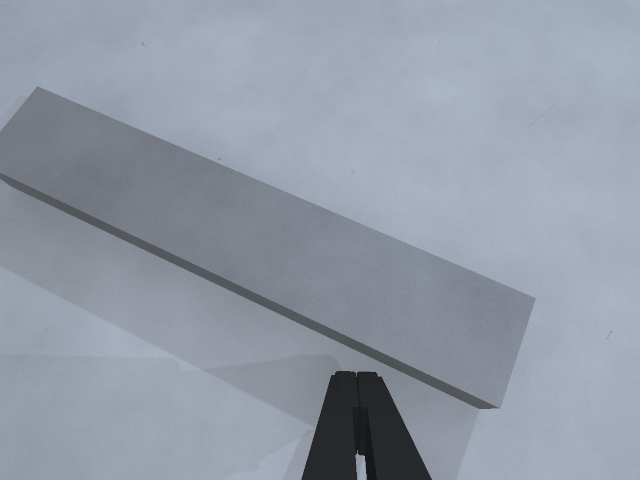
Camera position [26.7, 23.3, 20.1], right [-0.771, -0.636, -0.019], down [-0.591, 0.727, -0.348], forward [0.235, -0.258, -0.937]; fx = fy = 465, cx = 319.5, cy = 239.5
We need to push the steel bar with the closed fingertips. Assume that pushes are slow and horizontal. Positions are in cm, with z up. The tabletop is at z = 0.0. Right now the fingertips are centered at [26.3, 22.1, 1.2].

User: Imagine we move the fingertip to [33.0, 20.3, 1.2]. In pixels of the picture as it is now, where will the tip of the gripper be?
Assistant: [259, 255]

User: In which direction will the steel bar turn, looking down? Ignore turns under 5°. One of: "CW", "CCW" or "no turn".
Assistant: CCW

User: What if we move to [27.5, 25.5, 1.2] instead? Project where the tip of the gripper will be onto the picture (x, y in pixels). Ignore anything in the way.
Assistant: [276, 447]
